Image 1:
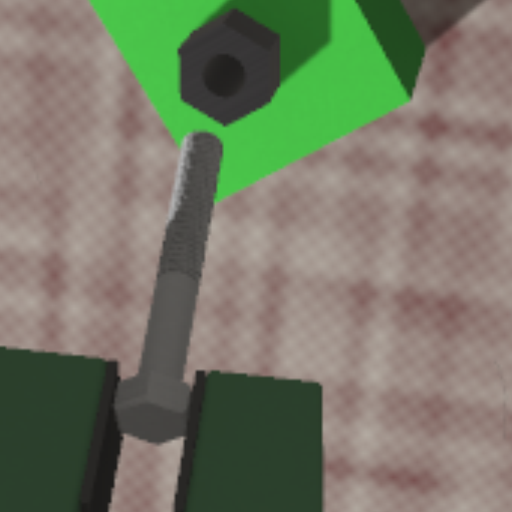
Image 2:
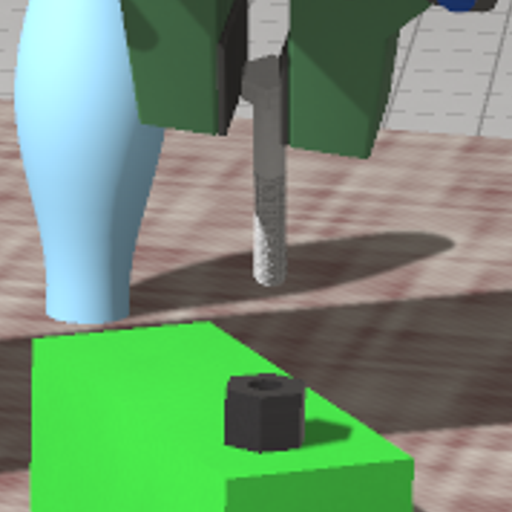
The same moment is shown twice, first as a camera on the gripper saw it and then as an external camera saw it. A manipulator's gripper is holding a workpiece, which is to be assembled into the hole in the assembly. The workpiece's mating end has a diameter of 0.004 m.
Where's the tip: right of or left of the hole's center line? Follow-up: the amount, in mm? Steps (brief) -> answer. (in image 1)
Tip at [203, 144], hole at [224, 75]
Gap along the axis ≈ 14.5 mm
Pushed straight in, it lands at [230, 103]
Its miss has a component of 5.1 px right
Scale that way ≈ 9.66 px/mm
Offset = 5.1 / 9.66 = 0.5 mm
Answer: Right, 0.5 mm

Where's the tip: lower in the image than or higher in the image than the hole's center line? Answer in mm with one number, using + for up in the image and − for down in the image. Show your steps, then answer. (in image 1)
Tip at [203, 144], hole at [224, 75]
Gap along the axis ≈ 14.5 mm
Pushed straight in, it lands at [230, 103]
Its miss has a component of 27.8 px down in the image
Scale that way ≈ 9.62 px/mm
Offset = 27.8 / 9.62 = 2.9 mm
Answer: -2.9

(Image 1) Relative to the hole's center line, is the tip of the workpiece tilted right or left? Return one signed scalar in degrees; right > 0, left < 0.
-1

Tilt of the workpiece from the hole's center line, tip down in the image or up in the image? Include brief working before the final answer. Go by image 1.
Tip at [203, 144]
30 mm back along its center line: [156, 398]
If it were straight, that would be at [130, 254]
The difference has a component of 161.3 px down in the image
At about 11.33 px/mm, that's 161.3 / 11.33 = 14.2 mm
Its tail end leans asin(14.2 / 30) = 28° that way, so its tip points up in the image
Answer: Up
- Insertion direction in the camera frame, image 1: [0.10, -0.42, 0.90]
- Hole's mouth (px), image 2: [265, 384]
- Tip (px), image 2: [270, 275]
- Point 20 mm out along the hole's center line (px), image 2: [269, 224]
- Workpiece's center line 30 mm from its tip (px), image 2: [269, 88]
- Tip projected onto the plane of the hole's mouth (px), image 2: [267, 391]
